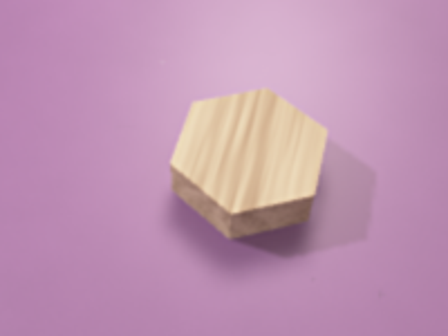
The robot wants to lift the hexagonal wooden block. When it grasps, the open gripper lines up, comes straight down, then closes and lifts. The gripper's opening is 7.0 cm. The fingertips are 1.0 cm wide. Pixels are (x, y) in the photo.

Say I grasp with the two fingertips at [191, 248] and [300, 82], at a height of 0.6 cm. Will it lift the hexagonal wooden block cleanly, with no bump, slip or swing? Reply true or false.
true
